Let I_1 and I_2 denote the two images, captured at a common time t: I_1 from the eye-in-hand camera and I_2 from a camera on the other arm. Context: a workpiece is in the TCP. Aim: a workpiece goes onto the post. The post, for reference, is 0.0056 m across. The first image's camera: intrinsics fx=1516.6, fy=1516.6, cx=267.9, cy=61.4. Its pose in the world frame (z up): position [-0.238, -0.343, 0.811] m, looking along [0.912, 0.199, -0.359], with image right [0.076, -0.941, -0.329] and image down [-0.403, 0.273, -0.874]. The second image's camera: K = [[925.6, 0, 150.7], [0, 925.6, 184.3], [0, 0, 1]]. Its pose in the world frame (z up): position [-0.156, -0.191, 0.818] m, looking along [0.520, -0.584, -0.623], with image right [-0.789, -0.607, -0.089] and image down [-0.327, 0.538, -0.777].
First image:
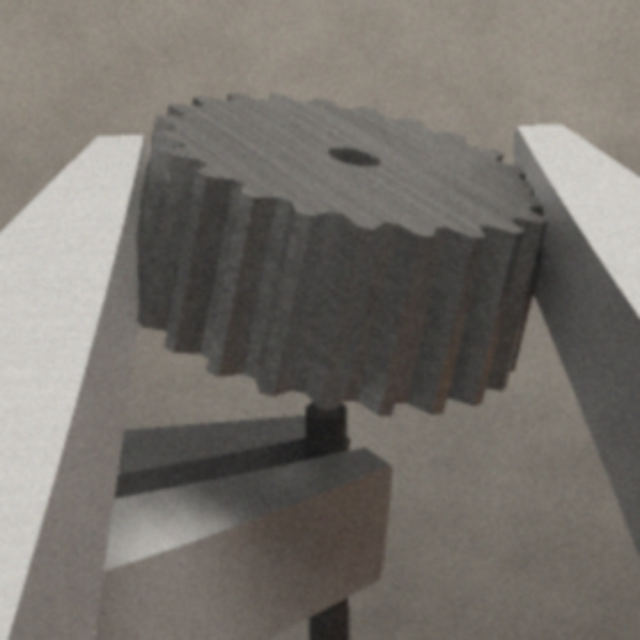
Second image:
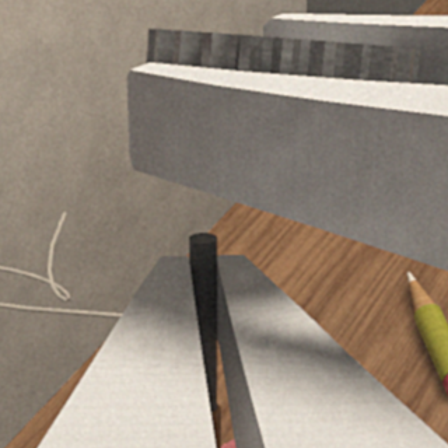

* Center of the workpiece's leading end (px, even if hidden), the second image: (270, 153)
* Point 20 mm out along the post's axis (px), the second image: (202, 140)
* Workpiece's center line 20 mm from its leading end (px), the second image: (281, 41)

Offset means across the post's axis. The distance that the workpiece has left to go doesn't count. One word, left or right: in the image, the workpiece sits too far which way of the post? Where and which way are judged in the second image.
right

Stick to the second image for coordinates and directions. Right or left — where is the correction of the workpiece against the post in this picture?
Left
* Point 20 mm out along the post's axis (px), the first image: (324, 268)
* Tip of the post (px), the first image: (326, 409)
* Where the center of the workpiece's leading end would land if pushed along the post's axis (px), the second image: (268, 255)
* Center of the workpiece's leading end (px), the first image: (320, 317)
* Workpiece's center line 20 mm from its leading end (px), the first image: (353, 161)

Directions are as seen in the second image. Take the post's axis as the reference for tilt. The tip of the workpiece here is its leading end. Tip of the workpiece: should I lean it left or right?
Right.

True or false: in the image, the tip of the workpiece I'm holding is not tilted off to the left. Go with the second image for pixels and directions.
False
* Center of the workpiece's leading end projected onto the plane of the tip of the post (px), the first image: (322, 466)
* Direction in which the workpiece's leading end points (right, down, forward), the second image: [-0.08, 0.98, 0.16]

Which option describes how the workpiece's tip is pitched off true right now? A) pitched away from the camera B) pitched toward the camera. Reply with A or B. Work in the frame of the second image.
B
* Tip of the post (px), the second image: (203, 238)

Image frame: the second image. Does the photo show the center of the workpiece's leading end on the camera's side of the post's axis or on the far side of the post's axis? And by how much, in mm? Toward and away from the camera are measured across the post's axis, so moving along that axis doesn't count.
Camera's side, 8 mm

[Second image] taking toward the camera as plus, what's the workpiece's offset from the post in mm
+8 mm
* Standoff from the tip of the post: 20 mm

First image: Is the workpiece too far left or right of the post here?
left

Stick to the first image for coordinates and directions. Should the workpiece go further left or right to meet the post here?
right
